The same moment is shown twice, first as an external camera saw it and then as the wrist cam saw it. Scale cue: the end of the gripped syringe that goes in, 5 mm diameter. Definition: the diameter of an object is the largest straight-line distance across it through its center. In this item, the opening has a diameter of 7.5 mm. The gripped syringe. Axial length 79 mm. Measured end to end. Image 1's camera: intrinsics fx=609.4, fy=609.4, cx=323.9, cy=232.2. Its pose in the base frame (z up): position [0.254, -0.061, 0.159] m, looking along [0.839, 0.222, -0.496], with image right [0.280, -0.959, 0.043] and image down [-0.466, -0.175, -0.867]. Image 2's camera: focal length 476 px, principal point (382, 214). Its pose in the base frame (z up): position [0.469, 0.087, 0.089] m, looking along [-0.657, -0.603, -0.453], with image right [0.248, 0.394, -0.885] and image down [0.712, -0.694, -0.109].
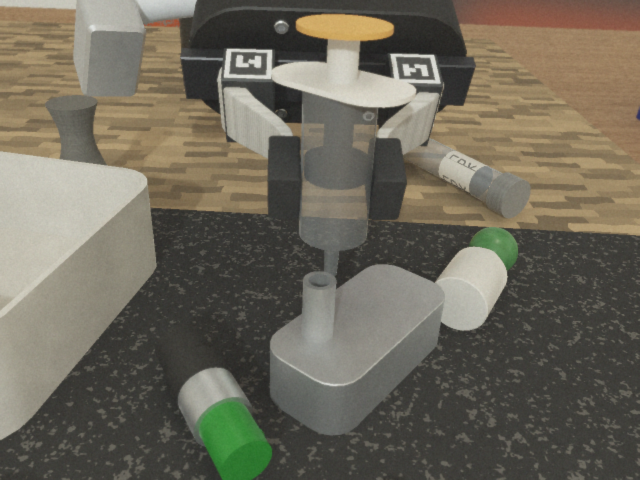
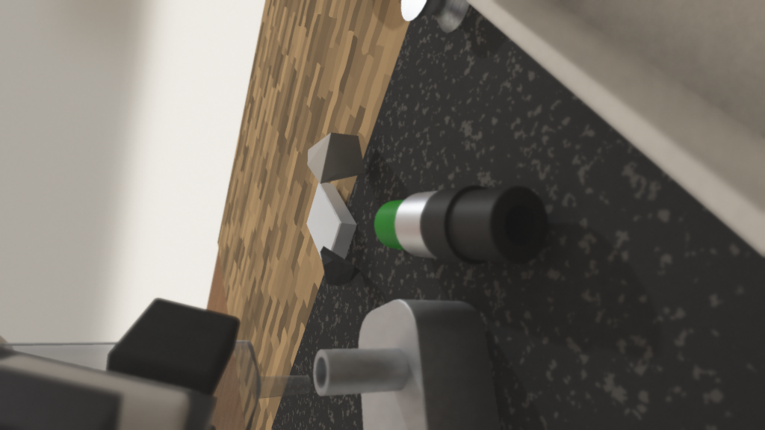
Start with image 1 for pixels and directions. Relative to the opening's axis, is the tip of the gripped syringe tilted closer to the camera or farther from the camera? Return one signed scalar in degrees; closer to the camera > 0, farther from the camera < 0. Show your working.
Tip at (330, 273)
50 mm back along its center line: (338, 129)
If it were straight, that would be at (338, 129)
The difference has a component of 0.0 px closer to the camera
At about 1.2 px/mm, that's 0.0 / 1.2 = 0.0 mm
Its back end leans asin(0.0 / 50) = 0° that way
Final answer: 0

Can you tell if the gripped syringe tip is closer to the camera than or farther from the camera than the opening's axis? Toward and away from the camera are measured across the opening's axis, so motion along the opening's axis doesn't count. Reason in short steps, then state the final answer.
Image 1: tip at (330, 273), opening at (319, 280)
Image 2: tip at (308, 384), opening at (321, 372)
Let g be the gap along the axis, d the offset away from image 1's camera, and s the offset to the right in image 1
s ≈ 3.4 mm
In image 1 it looks 2.4 mm out along the axis: 0.83 g + 0.56 d - 0.01 s = 2.4
In image 2 it looks 3.2 mm out along the axis: 0.94 g - 0.23 d + 0.26 s = 3.2
Solving: g = 2.6 mm, d = 0.5 mm
Final answer: farther

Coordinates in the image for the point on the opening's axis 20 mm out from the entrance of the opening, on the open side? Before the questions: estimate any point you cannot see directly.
(322, 227)

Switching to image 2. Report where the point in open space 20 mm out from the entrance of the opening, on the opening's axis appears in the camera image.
(238, 375)

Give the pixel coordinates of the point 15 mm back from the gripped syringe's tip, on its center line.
(246, 387)

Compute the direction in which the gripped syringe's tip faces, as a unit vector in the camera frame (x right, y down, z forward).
[0.88, 0.11, 0.45]

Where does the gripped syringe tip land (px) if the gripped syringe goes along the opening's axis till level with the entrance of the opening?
(317, 384)

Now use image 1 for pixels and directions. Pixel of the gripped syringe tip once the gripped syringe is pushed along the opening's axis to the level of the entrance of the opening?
(330, 279)
